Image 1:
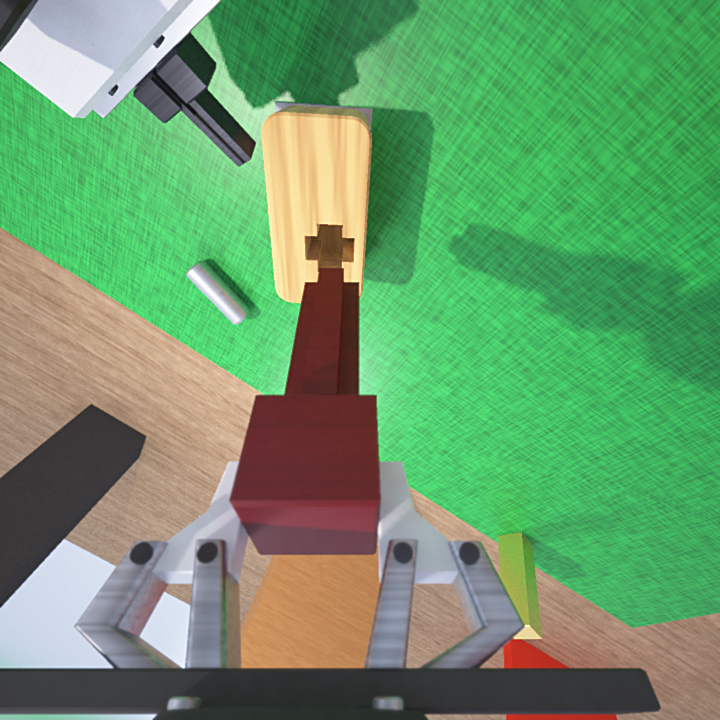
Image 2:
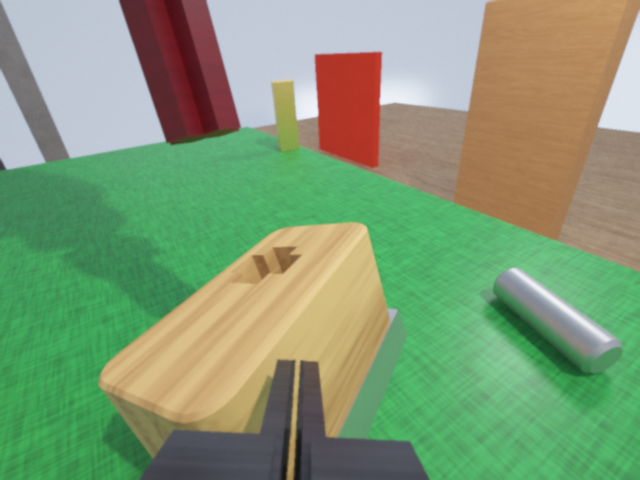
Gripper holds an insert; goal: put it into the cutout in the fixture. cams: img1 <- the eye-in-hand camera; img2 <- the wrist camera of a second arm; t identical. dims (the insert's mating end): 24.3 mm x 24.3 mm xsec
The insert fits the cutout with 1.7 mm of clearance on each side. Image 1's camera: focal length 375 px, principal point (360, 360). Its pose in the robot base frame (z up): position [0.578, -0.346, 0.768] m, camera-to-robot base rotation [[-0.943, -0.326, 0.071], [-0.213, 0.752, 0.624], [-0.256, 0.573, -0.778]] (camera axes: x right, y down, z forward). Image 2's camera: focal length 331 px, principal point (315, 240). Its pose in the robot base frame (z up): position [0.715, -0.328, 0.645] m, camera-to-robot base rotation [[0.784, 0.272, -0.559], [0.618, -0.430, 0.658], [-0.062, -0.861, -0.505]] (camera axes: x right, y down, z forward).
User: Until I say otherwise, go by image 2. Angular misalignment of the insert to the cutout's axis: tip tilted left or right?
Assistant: left
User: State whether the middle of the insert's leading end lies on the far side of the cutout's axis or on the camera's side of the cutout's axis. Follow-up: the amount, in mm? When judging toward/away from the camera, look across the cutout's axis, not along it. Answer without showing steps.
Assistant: far side, 3 mm
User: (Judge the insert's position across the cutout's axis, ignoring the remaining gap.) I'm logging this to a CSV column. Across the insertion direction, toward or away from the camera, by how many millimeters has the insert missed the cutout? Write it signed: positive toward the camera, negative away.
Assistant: -3
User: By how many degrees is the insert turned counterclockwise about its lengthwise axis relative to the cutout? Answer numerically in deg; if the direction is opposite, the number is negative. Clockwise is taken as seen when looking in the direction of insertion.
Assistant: +3
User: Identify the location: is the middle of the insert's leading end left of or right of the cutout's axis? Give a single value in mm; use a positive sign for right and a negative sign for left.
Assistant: -3
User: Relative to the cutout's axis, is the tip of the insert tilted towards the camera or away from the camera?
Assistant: towards
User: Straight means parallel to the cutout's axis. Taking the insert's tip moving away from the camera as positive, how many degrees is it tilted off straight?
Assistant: -6°
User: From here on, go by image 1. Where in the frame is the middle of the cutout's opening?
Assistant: (329, 249)
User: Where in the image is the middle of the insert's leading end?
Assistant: (332, 291)
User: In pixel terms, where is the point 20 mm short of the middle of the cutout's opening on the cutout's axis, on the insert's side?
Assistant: (327, 263)
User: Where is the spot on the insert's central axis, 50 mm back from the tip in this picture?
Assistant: (325, 372)
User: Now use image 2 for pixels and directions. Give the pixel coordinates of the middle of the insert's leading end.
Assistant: (205, 136)
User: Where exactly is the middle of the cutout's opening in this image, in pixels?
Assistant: (265, 263)
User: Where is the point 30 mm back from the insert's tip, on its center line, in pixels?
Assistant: (176, 41)
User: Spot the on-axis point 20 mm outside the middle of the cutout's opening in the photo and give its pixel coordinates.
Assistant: (247, 217)
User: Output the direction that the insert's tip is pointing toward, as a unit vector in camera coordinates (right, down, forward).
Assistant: [0.22, 0.94, 0.26]
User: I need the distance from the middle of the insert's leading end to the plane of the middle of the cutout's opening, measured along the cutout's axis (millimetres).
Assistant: 51 mm
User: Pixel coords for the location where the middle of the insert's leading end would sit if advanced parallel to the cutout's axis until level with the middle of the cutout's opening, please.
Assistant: (257, 263)
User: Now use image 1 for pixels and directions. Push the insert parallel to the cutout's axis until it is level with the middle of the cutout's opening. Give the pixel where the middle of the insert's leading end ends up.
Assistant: (337, 250)
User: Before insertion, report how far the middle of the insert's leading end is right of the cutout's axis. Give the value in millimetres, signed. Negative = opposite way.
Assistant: +5
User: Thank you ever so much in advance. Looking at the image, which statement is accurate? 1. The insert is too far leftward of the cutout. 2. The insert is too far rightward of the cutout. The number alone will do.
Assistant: 2
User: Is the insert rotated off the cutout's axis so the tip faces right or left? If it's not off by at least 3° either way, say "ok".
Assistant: ok
